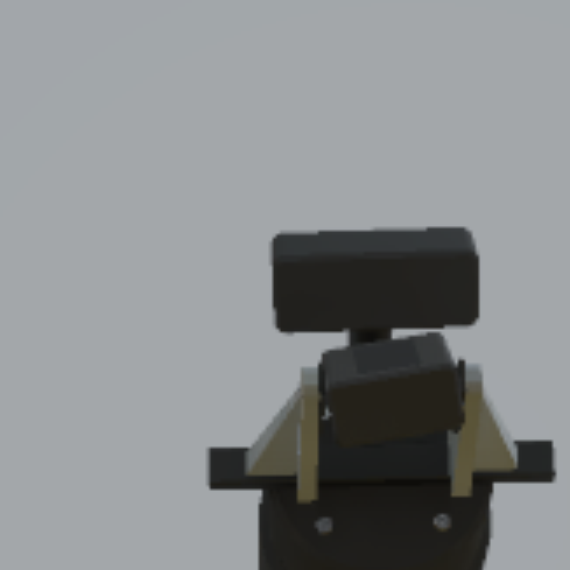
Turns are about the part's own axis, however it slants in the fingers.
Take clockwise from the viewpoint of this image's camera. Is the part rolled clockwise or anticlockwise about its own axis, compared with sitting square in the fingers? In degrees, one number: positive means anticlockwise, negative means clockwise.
+9
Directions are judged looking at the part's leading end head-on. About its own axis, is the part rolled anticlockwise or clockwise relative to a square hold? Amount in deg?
anticlockwise, 9 deg
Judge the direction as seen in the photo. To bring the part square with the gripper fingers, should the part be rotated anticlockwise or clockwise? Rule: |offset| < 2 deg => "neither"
clockwise
